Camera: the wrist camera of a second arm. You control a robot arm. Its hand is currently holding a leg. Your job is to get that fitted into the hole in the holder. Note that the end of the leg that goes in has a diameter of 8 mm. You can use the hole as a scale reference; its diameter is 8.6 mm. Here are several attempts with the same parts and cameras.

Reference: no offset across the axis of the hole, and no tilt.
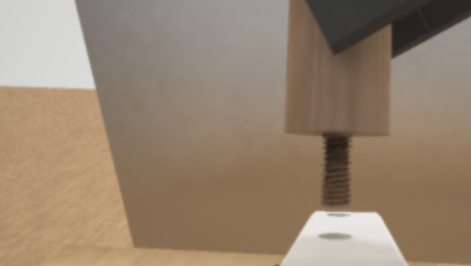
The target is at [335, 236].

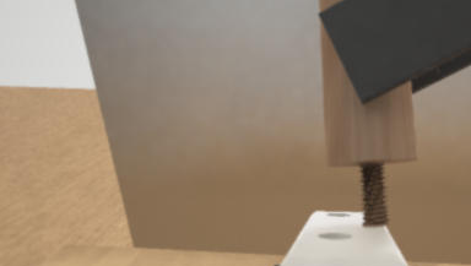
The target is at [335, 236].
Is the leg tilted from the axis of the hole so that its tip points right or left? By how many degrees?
5° right
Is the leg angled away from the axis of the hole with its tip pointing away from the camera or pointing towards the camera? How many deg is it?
4° towards
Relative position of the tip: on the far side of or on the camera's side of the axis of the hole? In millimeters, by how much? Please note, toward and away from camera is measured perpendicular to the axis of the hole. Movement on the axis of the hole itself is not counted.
13.8 mm to the far side
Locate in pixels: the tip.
[376, 225]
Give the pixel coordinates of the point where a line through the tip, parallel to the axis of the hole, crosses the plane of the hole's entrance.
[376, 227]

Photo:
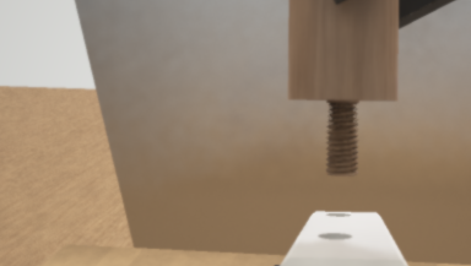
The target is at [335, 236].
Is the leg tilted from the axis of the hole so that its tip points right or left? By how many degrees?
1° right
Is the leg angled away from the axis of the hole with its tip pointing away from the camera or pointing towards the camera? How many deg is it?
7° away
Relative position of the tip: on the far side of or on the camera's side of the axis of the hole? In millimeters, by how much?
0.2 mm to the camera's side
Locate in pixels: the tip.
[342, 173]
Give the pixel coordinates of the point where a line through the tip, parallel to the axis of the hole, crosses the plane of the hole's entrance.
[340, 236]

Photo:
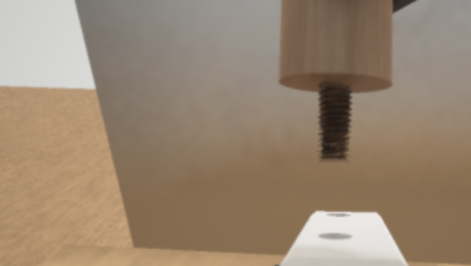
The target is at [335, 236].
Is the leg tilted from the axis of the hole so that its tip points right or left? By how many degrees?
0°
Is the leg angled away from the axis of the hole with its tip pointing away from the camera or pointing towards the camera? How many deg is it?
0°
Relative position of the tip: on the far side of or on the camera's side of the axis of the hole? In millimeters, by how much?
5.5 mm to the camera's side
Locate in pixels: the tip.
[333, 161]
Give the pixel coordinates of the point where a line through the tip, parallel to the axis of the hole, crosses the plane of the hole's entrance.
[332, 240]

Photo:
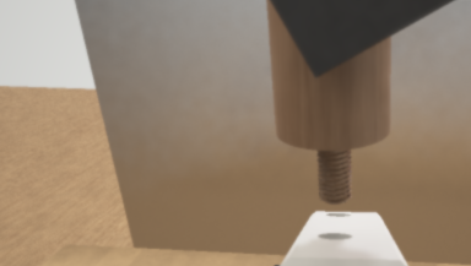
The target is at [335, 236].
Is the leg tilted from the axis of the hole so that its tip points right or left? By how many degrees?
3° right
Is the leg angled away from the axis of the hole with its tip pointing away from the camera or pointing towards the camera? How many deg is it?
23° away
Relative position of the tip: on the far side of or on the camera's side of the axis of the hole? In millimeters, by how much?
0.0 mm
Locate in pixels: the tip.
[335, 197]
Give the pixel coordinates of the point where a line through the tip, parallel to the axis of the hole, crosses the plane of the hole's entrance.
[334, 236]

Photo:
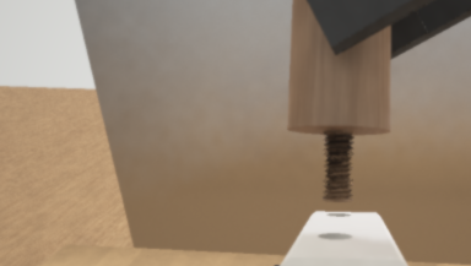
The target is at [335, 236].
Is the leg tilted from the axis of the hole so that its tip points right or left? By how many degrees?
0°
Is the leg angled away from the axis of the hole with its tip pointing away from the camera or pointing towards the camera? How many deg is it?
2° towards
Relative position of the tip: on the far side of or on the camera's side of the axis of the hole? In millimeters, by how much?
2.7 mm to the far side
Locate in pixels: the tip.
[337, 200]
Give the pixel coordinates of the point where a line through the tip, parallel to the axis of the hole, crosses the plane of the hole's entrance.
[336, 234]

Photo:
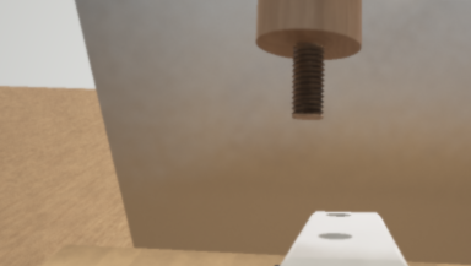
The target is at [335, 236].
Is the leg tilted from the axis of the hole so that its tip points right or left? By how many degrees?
0°
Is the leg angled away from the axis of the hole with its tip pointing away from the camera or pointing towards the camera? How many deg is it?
2° towards
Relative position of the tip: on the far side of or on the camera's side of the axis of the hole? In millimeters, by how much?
2.5 mm to the far side
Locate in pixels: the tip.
[307, 118]
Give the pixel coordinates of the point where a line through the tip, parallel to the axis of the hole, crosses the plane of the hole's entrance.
[305, 233]

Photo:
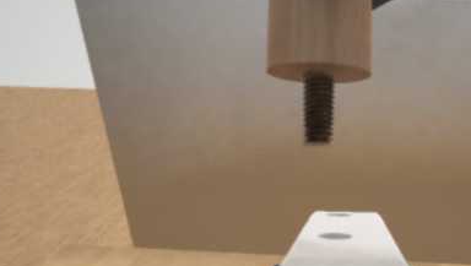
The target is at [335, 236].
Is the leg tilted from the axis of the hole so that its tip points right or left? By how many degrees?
0°
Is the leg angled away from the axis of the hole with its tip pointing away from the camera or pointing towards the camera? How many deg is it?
0°
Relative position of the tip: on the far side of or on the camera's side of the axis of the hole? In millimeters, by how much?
2.4 mm to the far side
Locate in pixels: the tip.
[317, 146]
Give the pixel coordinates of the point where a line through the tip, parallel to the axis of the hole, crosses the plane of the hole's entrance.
[316, 234]
